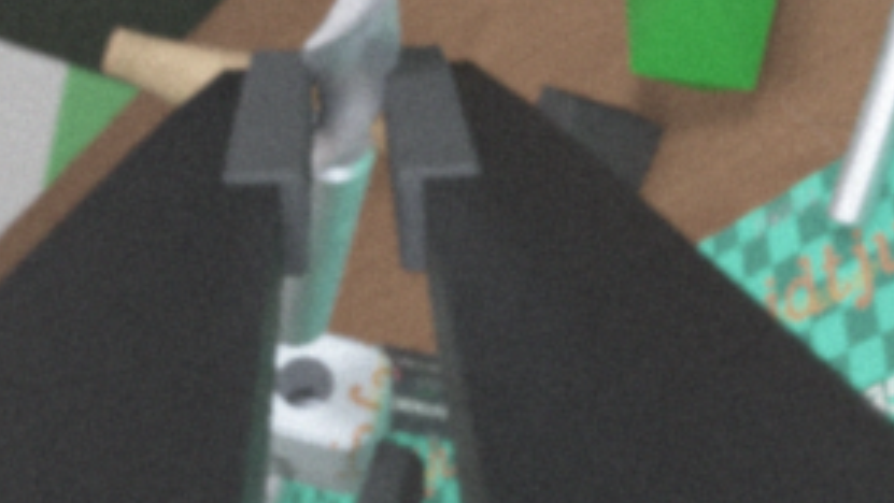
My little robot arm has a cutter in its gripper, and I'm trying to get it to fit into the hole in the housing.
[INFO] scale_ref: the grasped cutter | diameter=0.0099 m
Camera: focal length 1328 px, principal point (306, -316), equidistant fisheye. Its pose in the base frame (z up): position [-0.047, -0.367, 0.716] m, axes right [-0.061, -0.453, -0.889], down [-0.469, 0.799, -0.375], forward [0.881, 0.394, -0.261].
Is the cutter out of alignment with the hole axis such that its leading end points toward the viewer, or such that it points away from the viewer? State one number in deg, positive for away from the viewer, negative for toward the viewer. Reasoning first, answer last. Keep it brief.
Leading end at (292, 319)
50 mm back along its center line: (334, 130)
If it were straight, that would be at (270, 160)
The difference has a component of 24.4 px away from the viewer
At about 7.9 px/mm, that's 24.4 / 7.9 = 3.1 mm
Its back end leans asin(3.1 / 50) = 4° that way, so its leading end points toward the viewer
=> -4
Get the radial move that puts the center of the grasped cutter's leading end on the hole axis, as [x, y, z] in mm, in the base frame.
[4.0, -0.9, 0.4]
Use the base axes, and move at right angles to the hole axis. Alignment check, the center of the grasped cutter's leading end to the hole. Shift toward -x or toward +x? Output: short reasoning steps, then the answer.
Move to the right ≈ 0.4 mm, along [0.06, -0.51, -0.86]
Move away from the viewer ≈ 4.1 mm, along [0.97, -0.18, 0.17]
x: 0.4 × 0.06 + 4.1 × 0.97 = 4.0 mm
=> +x
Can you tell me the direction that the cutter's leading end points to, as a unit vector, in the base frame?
[0.17, 0.92, -0.37]
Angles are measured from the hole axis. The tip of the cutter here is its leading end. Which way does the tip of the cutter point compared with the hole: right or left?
Left
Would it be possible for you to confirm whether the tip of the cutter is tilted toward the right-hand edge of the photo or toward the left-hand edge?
It is tilted toward the left-hand edge.
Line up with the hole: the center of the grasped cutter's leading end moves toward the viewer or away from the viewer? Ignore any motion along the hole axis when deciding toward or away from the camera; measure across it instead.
away
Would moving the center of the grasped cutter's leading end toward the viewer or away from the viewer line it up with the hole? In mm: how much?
4.1 mm away
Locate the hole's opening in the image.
(304, 382)
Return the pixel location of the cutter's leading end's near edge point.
(296, 344)
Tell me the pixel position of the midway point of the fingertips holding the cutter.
(347, 88)
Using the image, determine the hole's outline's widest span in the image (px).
60
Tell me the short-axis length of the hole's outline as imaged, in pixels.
54
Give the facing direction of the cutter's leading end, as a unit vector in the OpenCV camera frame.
[-0.10, 0.79, 0.60]
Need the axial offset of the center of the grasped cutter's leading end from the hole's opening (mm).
42.8
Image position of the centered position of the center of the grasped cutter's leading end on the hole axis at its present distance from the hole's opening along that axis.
(292, 293)
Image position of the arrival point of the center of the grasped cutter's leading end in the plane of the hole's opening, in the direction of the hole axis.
(305, 404)
